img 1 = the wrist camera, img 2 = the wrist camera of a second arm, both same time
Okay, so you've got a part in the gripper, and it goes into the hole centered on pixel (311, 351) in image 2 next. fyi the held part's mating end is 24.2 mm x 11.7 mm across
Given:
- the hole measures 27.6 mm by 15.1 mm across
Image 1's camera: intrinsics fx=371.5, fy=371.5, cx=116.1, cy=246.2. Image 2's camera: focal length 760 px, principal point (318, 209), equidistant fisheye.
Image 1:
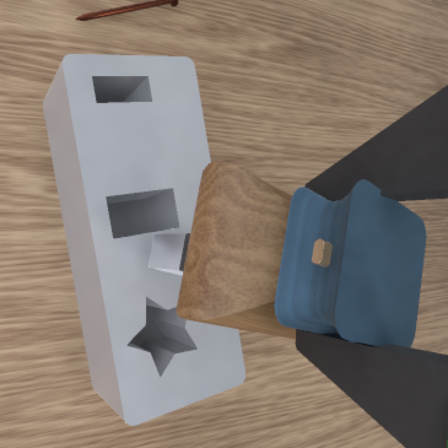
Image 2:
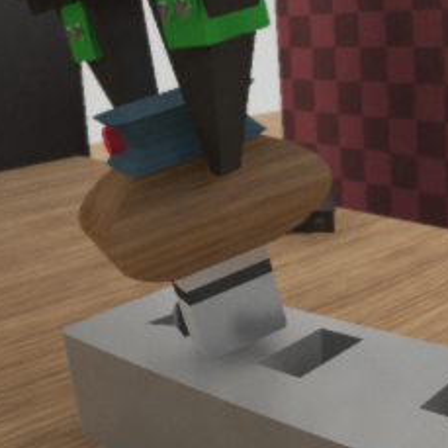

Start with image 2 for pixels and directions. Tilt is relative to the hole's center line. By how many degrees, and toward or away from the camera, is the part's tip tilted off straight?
4 degrees, away from the camera.
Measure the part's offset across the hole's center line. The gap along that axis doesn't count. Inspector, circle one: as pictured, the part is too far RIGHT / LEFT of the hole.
Left
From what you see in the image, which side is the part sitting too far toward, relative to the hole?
The left
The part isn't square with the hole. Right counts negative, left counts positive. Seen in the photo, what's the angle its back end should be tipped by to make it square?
-10°
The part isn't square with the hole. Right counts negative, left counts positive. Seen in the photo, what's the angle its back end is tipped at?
10°
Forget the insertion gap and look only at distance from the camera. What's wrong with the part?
Too far from the camera.
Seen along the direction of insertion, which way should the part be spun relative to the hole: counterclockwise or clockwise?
It should be spun counterclockwise.
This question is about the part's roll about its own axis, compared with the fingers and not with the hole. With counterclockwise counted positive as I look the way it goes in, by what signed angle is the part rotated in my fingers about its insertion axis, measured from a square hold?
-10°
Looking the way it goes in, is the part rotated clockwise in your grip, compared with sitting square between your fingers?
Yes
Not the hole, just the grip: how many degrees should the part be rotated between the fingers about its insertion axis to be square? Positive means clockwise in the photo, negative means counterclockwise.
-10°
